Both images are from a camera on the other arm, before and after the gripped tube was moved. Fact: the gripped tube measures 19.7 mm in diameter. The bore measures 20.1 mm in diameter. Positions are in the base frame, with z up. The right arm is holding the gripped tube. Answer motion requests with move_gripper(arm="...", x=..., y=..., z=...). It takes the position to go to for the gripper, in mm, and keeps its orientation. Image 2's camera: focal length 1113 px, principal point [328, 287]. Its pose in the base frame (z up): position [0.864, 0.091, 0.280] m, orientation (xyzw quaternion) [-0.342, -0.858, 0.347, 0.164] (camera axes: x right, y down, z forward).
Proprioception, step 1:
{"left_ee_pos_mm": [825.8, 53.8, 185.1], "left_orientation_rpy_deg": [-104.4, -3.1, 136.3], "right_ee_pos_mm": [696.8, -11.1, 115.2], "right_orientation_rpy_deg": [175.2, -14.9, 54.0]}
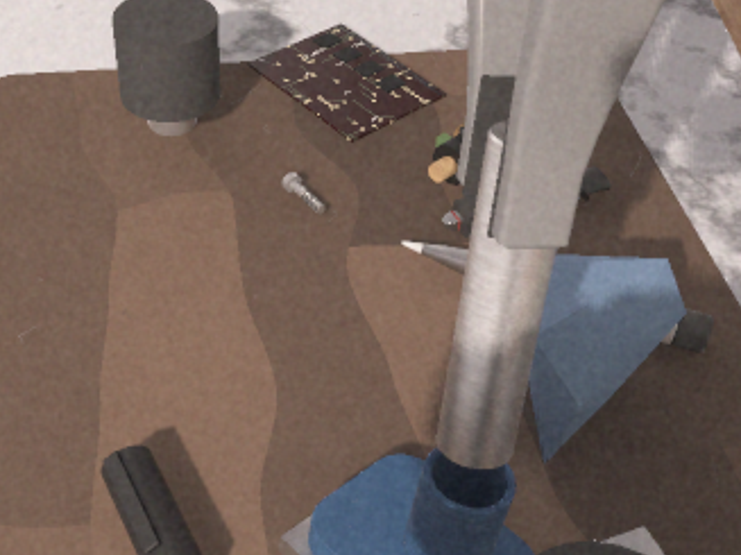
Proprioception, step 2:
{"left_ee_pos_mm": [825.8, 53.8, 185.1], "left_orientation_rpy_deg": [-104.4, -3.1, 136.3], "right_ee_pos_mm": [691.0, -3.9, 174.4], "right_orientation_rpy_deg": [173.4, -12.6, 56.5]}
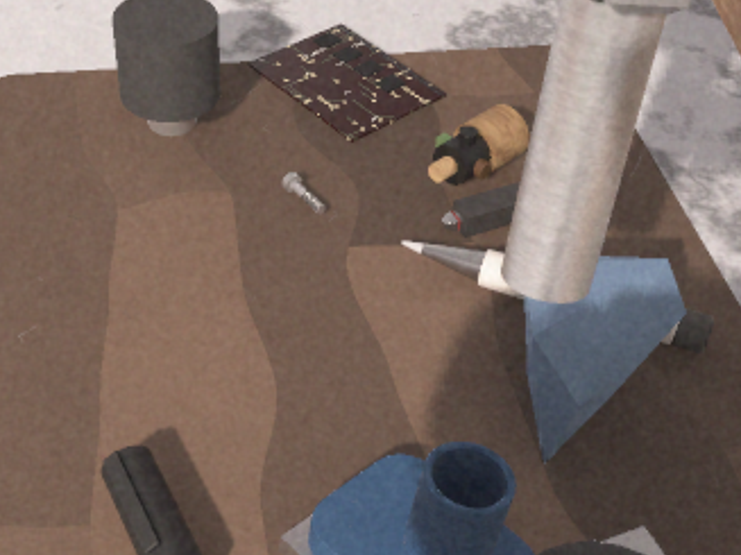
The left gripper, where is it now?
[825.8, 53.8, 185.1]

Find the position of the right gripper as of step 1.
[696.8, -11.1, 115.2]
